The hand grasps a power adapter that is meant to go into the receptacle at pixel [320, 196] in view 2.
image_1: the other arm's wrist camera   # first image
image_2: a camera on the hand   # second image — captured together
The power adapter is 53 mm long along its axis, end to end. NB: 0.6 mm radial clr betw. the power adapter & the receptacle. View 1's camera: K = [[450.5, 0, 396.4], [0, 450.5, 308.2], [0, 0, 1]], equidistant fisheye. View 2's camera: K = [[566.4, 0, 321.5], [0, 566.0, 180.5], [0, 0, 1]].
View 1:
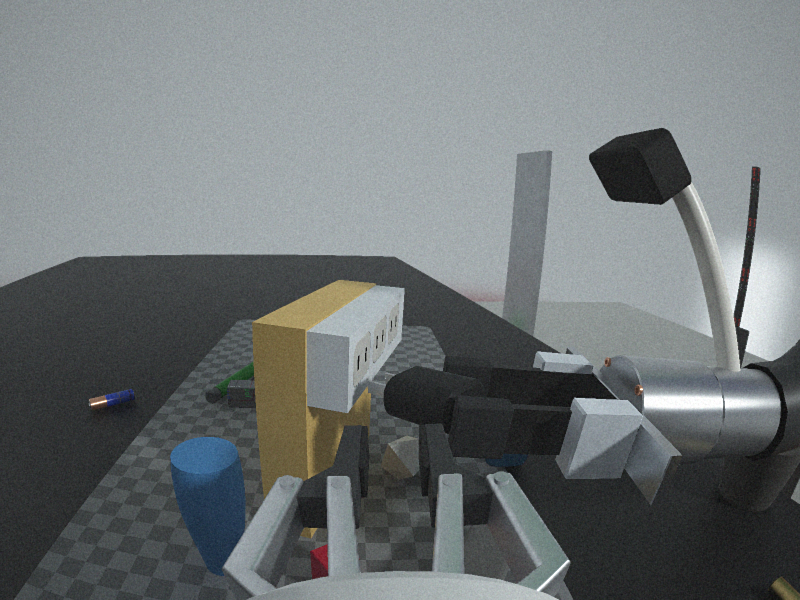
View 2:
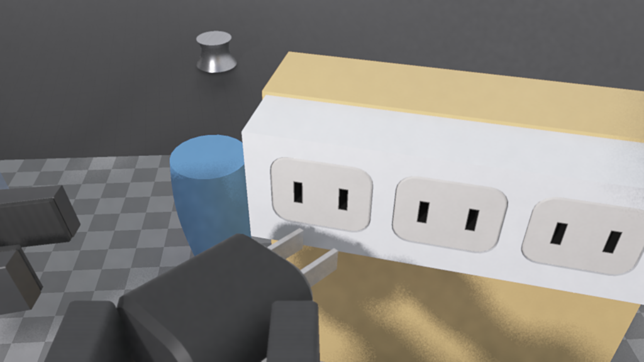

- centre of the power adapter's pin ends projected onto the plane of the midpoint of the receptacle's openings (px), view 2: (325, 229)
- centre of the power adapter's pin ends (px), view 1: (377, 382)
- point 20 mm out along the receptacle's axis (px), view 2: (301, 245)
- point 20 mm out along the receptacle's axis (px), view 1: (402, 364)
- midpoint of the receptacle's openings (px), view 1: (362, 358)

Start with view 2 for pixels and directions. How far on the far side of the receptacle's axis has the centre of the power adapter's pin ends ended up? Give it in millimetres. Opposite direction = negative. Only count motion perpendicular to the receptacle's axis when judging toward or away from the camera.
11.2

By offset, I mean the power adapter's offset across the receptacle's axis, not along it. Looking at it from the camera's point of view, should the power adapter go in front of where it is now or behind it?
front
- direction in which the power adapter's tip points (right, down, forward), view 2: [0.67, -0.36, 0.65]
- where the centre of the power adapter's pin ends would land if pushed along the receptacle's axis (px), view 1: (362, 380)
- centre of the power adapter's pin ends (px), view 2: (318, 247)

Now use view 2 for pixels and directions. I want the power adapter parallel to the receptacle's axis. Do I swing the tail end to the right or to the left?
right

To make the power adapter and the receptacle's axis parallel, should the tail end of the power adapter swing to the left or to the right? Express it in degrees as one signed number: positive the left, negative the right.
-29
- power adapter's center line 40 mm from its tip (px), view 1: (442, 400)
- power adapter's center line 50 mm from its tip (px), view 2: (164, 346)

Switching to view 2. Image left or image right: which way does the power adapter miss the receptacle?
Image right

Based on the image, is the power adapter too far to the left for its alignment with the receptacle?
No
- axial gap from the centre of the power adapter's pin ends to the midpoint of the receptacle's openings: 7.7 mm

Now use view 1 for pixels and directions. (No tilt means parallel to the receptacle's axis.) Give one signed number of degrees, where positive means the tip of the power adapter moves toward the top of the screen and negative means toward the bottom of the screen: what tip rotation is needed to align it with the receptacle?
-5

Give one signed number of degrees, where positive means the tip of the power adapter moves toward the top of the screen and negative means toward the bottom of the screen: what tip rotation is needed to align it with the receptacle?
-5
